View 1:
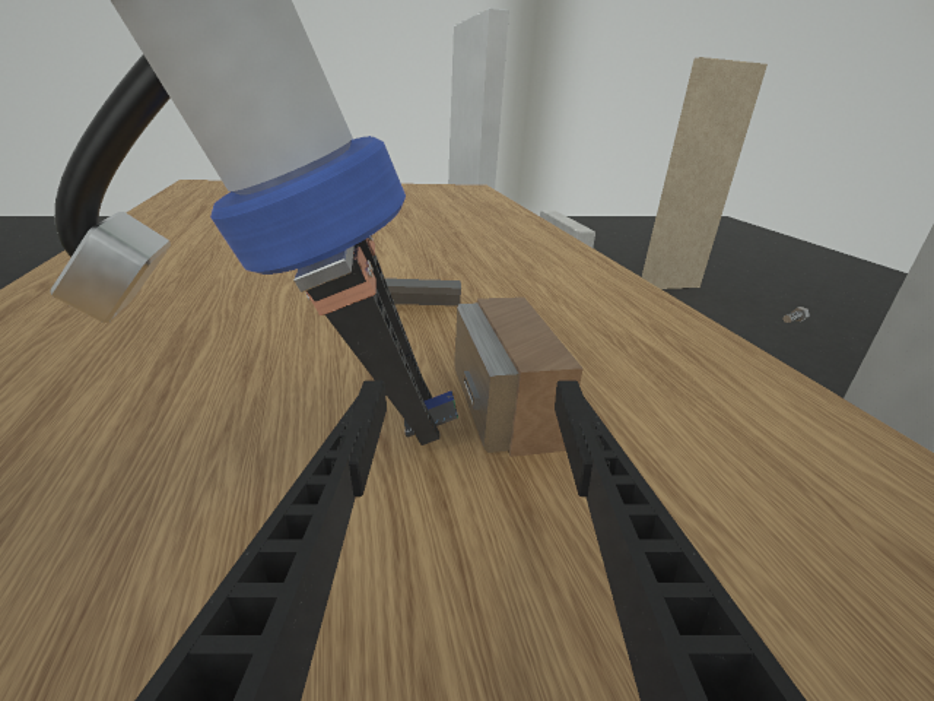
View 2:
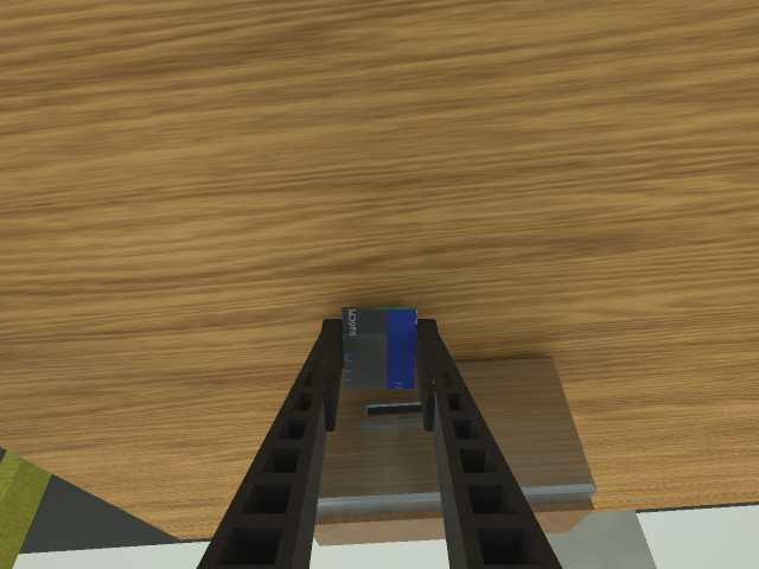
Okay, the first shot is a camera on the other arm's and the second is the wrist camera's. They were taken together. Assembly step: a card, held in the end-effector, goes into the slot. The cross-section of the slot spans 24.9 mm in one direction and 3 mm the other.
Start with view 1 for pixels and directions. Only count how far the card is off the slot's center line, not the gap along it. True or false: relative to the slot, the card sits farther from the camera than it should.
False
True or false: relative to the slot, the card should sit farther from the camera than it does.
True
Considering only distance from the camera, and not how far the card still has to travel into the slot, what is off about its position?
It is too close to the camera
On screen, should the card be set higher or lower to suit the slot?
higher
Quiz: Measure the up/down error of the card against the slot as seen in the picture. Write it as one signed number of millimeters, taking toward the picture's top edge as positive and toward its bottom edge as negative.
-7.6 mm
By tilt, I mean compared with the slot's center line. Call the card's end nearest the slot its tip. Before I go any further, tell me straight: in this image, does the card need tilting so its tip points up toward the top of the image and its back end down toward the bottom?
No
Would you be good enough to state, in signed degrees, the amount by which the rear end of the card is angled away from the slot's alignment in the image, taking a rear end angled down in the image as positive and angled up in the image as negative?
+16.8°
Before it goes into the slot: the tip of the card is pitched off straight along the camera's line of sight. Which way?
Toward the lens
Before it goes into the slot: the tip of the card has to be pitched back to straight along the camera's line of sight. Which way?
Away from the lens
